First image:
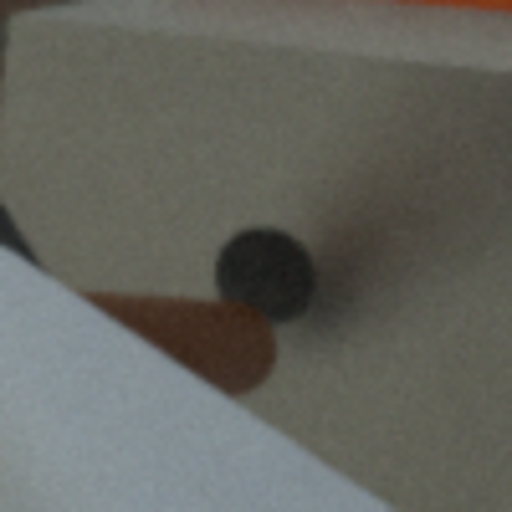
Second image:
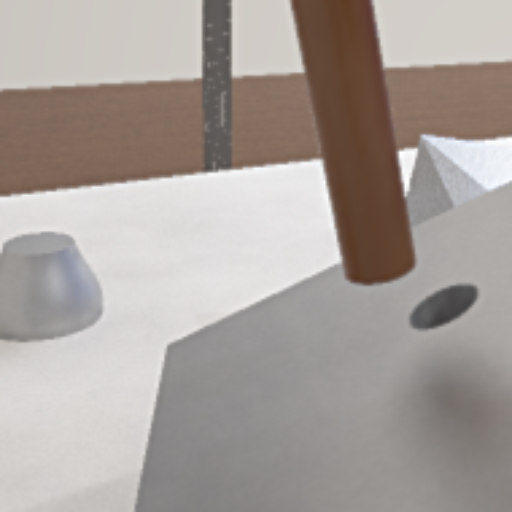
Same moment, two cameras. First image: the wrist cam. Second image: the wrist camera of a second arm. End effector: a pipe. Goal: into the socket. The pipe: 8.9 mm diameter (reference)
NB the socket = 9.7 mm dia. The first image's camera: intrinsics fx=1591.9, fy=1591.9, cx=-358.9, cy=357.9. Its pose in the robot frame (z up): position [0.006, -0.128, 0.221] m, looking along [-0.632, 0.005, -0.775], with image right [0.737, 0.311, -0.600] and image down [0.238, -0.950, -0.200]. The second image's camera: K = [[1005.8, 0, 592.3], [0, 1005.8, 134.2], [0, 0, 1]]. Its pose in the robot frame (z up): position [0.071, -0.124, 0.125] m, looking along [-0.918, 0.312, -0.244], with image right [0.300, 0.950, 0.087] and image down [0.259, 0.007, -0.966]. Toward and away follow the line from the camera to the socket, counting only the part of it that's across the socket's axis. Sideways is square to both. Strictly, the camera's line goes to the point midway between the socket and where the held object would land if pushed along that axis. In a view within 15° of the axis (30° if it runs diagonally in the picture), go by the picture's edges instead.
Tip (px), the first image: (226, 349)
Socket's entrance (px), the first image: (264, 277)
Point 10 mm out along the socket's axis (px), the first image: (219, 300)
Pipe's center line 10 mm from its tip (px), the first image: (190, 349)
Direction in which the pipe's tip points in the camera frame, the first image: [0.61, -0.01, 0.80]
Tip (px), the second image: (380, 267)
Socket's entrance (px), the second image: (443, 306)
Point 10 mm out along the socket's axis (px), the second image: (411, 241)
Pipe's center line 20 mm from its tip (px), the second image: (352, 115)
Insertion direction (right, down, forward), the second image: [0.35, 0.87, 0.36]
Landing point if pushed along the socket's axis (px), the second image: (410, 326)
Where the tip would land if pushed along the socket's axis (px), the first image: (266, 326)
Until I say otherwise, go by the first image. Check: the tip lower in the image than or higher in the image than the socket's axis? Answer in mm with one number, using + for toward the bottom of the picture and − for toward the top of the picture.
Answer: 4
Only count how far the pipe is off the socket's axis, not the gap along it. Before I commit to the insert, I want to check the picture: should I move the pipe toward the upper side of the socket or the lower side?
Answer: Move it toward the upper side in the picture.
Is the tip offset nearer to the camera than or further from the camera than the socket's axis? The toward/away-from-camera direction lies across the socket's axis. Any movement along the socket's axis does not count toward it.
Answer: Further
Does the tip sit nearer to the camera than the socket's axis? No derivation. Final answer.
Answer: No
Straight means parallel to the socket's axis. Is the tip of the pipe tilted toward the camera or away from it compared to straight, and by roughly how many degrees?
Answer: Away from the camera, 12.4°
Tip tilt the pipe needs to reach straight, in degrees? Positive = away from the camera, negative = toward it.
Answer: -12.4°
